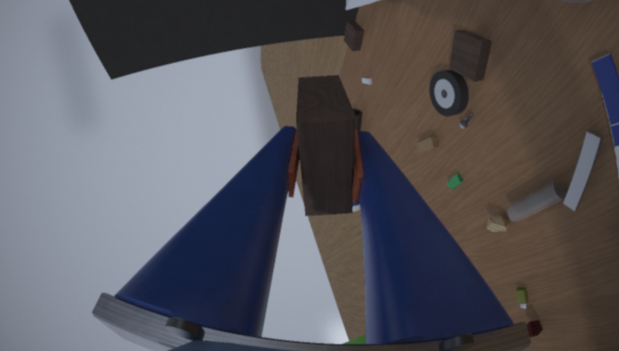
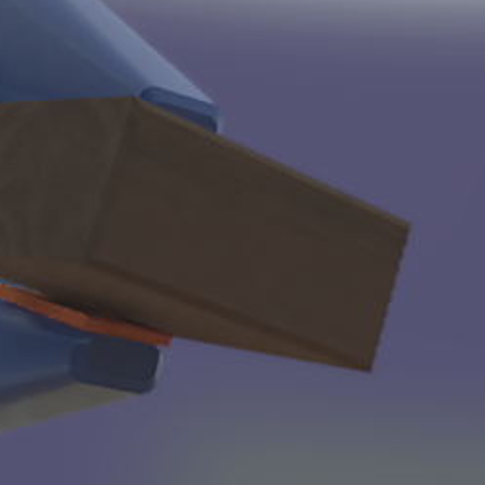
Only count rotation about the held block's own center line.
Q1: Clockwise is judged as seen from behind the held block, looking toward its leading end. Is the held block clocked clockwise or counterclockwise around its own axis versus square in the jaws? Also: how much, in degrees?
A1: counterclockwise, 6 degrees
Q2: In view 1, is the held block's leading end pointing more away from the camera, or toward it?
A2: away
